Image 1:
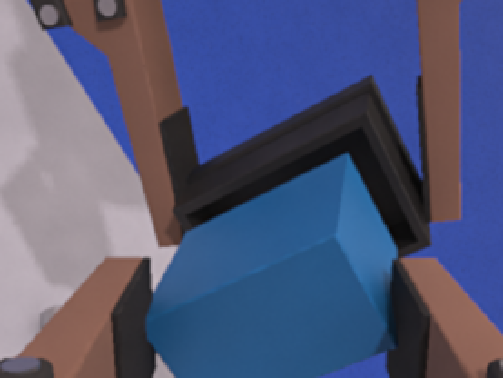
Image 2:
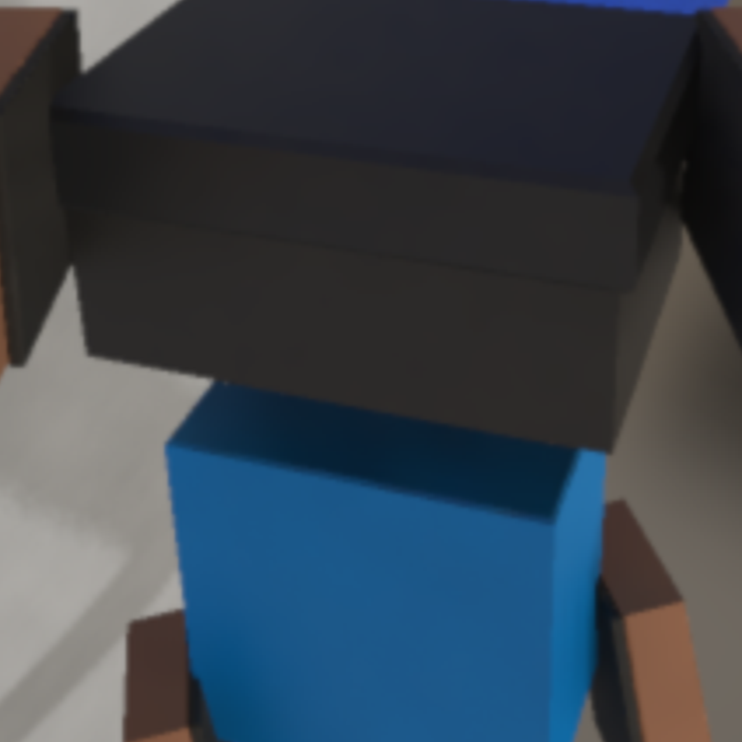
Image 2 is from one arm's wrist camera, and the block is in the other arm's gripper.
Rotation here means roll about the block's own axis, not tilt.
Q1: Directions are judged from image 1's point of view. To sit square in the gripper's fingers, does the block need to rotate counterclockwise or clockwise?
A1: clockwise
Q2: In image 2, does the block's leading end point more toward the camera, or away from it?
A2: toward
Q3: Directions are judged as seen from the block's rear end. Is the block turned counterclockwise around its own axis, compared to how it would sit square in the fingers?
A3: yes
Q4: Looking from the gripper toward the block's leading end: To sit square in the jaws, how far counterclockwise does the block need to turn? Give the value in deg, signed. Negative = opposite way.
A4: -30
